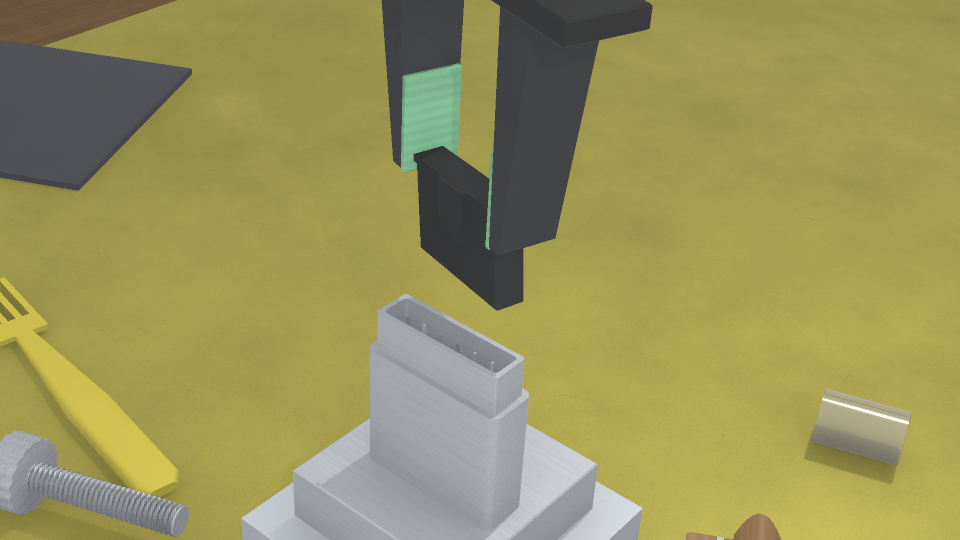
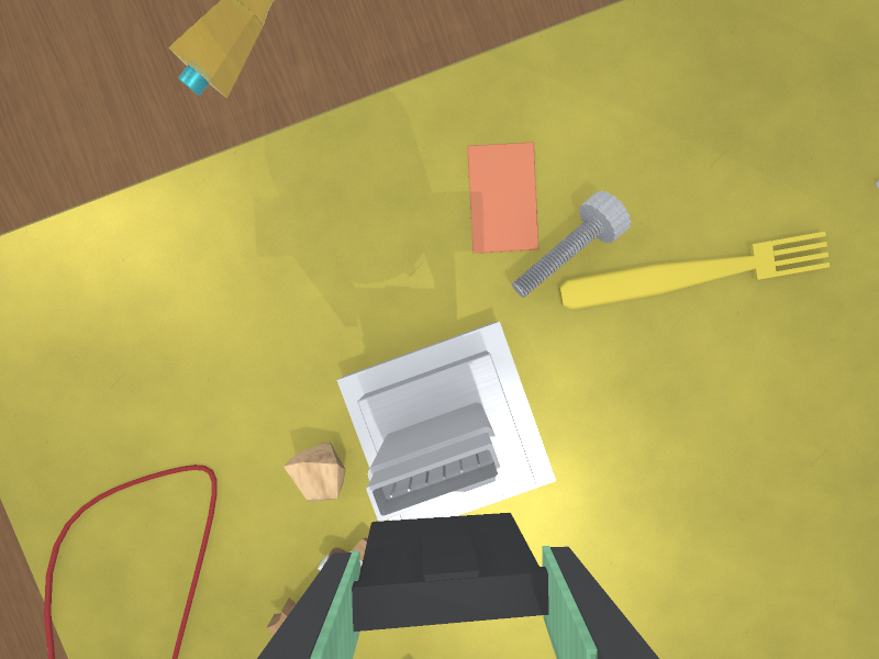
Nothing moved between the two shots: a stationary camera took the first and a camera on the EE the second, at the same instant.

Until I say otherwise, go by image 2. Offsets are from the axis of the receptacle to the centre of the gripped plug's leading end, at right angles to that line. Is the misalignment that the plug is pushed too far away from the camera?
Yes

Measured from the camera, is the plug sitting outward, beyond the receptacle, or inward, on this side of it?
Outward

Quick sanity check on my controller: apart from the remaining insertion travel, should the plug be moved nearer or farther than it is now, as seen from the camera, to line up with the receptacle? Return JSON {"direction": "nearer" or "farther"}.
{"direction": "nearer"}

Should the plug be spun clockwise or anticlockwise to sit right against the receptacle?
anticlockwise

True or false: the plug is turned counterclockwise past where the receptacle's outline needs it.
False

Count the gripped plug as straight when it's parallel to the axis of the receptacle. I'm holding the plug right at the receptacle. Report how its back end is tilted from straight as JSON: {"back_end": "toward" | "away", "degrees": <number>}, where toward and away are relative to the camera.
{"back_end": "toward", "degrees": 2}

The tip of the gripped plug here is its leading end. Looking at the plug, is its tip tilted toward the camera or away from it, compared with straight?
away

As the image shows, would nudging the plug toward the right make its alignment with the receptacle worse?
Yes

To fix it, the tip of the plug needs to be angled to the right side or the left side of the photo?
It needs to be angled to the right side.

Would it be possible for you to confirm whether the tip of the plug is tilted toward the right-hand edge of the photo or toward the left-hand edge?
It is tilted toward the left-hand edge.

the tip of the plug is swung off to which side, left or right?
left
